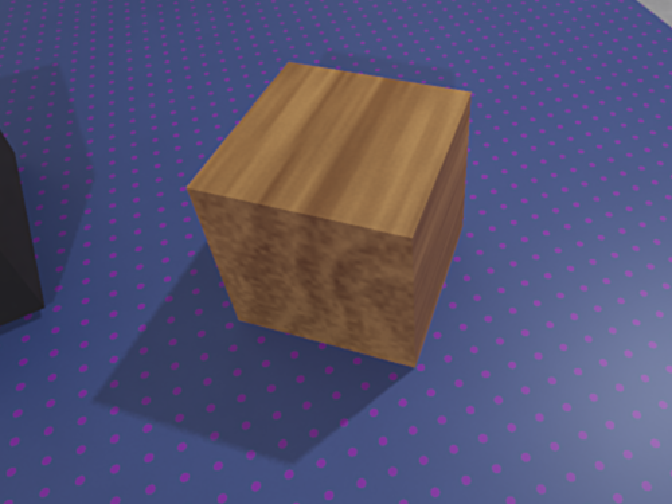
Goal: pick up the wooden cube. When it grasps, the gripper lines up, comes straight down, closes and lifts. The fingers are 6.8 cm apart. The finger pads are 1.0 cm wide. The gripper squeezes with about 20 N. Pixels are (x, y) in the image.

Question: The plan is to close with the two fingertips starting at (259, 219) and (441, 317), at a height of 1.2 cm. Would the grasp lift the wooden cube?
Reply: Yes.
